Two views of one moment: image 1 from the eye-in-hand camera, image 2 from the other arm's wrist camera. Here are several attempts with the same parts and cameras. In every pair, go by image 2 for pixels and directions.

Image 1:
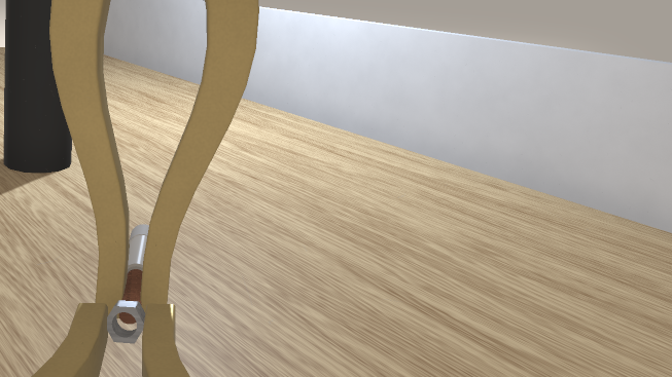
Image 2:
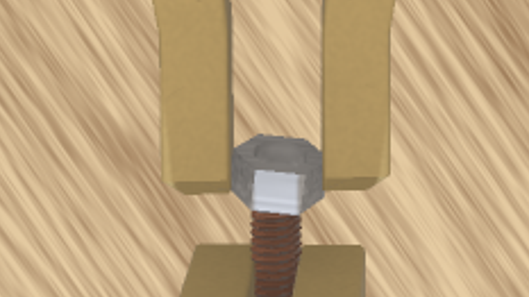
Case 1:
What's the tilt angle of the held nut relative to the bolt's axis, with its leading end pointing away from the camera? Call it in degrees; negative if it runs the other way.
10
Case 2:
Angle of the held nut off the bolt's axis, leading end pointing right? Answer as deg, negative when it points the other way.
-8
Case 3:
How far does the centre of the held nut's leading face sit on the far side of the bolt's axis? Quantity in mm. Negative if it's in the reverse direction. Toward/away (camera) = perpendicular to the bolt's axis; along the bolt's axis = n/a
0.3
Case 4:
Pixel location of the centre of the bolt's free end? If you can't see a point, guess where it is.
(275, 206)
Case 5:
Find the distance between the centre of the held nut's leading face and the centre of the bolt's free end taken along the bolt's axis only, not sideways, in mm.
1.3 mm

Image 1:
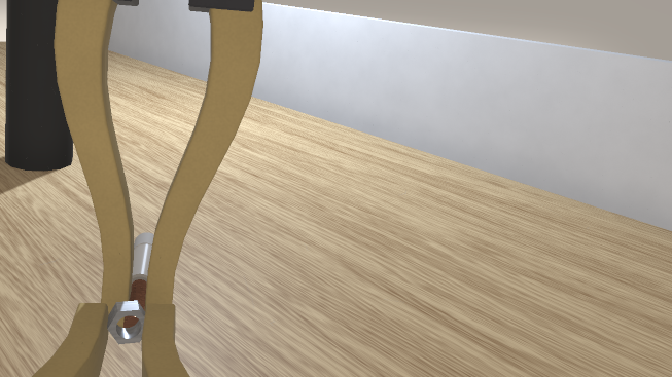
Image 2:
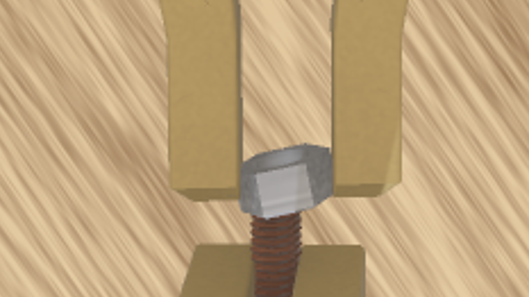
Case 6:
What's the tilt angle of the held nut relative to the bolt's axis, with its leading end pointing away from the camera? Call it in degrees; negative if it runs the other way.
-2
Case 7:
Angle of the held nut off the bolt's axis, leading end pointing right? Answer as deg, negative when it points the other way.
11
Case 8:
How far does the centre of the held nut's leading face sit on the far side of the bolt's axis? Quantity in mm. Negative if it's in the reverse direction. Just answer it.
-4.0
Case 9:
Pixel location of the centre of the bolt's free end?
(275, 206)
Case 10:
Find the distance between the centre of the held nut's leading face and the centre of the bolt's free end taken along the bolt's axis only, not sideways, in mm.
1.6 mm

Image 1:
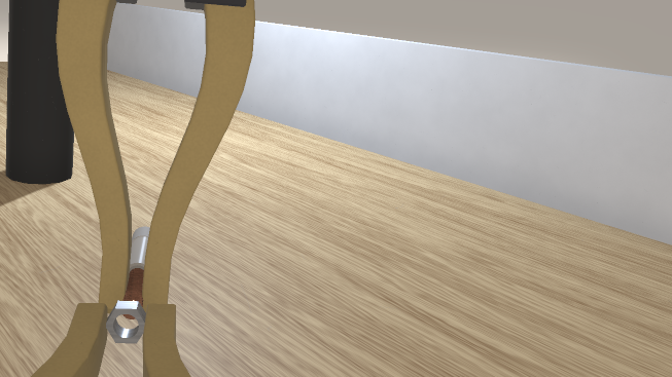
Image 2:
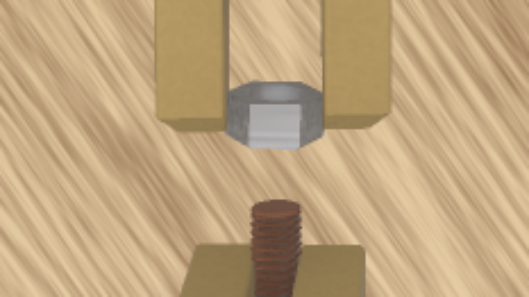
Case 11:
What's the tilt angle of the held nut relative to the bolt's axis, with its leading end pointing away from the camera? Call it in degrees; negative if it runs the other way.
3
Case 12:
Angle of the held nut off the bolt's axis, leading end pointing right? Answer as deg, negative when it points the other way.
-3
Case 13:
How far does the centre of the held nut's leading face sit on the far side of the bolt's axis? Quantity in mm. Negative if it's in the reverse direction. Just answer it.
-2.4
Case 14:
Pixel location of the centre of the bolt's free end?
(275, 206)
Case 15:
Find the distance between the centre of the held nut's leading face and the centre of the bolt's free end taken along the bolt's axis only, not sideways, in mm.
8.7 mm

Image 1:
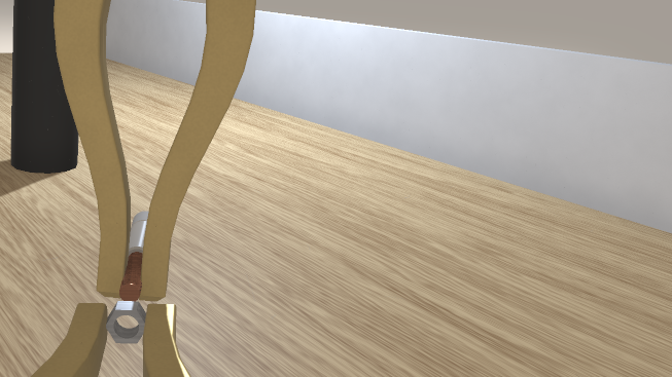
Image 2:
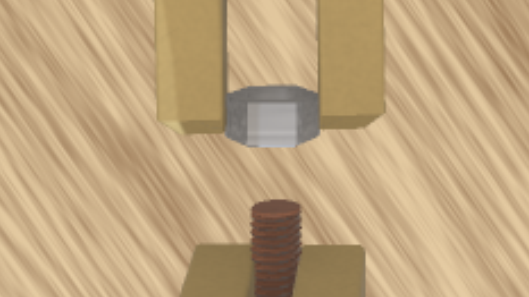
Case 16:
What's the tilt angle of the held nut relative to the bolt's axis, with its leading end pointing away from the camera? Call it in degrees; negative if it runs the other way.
-1
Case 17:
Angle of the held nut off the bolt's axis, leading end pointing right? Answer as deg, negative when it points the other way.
-1
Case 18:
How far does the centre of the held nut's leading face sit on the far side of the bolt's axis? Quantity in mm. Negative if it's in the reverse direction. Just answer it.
3.2
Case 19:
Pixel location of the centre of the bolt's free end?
(275, 206)
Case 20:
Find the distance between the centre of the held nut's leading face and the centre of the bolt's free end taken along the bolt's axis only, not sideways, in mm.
7.2 mm

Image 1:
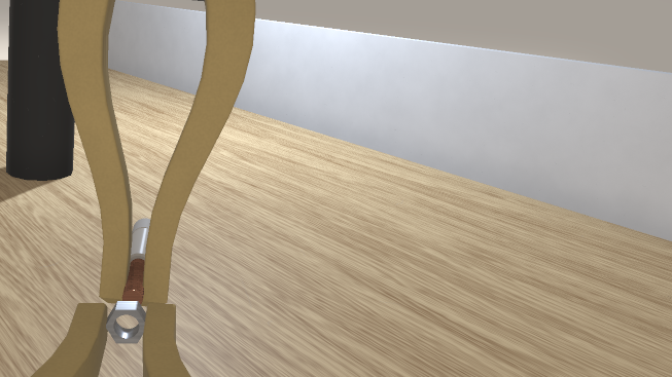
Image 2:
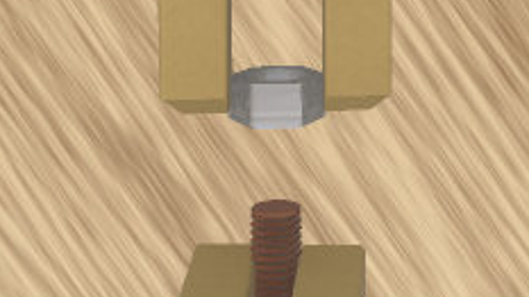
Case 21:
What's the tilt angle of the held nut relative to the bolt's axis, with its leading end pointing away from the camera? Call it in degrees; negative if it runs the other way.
0
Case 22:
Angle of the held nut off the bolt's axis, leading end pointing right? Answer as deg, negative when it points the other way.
0
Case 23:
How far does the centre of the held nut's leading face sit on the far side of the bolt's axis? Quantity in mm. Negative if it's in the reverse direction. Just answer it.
0.1
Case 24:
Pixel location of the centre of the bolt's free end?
(275, 206)
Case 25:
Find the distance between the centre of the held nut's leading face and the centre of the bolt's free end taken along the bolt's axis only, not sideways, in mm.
10.1 mm
